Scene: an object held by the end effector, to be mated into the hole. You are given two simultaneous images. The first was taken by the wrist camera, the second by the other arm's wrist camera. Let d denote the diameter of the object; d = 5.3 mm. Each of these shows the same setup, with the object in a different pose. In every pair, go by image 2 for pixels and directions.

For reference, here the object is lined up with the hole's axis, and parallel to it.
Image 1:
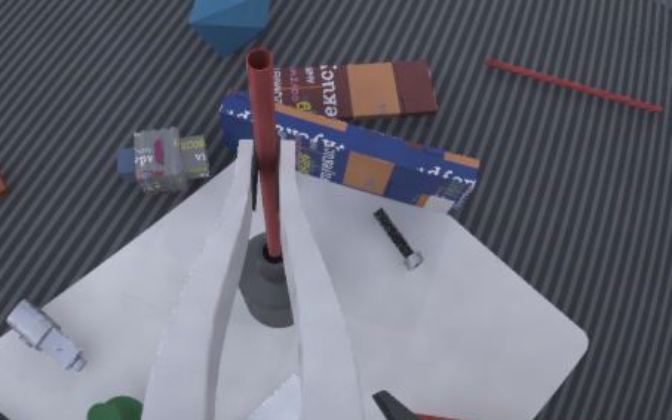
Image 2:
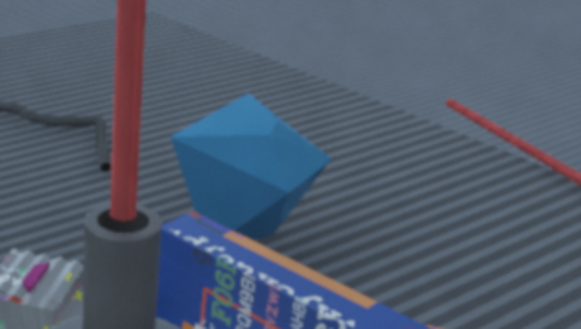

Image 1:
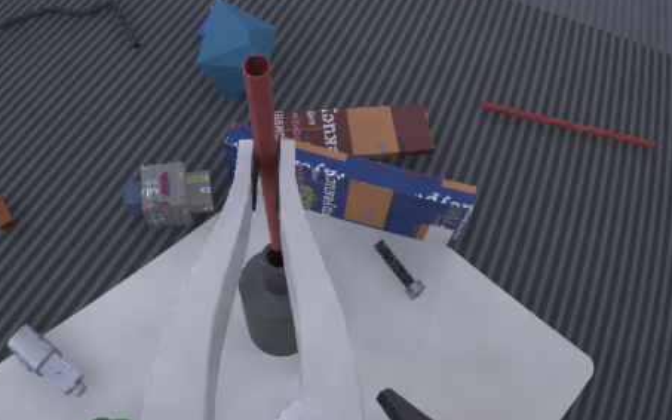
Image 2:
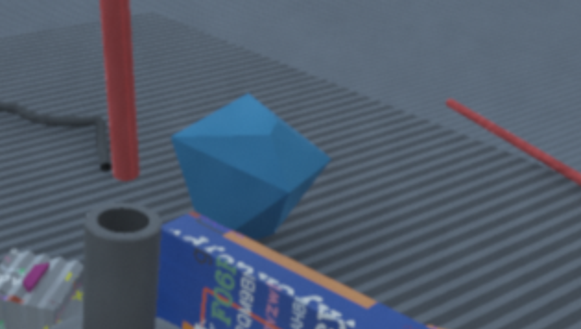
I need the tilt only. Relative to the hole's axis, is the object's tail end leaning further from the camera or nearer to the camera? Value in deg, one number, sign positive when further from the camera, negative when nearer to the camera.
-9
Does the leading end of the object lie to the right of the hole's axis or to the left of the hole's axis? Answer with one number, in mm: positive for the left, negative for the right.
0
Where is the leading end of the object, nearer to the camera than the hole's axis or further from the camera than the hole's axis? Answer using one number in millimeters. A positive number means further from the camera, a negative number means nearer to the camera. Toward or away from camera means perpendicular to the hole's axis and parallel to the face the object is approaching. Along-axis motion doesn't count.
1
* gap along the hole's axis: 10 mm

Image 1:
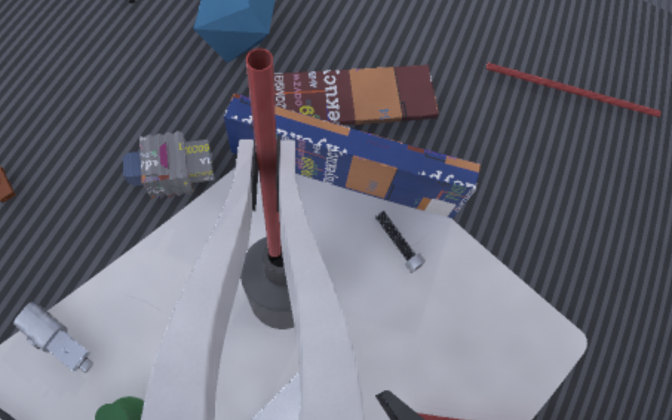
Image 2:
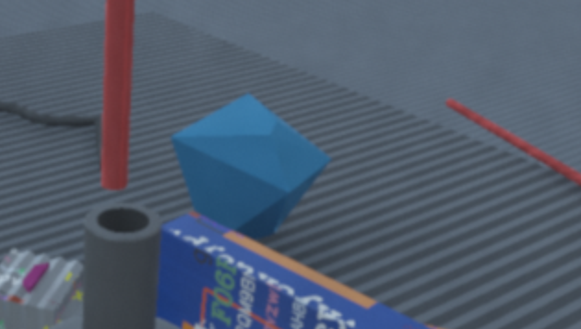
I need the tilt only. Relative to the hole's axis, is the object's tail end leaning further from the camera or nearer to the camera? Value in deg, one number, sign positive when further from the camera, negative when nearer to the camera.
0
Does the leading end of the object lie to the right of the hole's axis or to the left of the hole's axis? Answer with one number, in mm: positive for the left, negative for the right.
2
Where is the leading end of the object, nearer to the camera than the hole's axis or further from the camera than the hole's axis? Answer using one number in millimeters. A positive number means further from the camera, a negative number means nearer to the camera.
1
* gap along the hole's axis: 7 mm
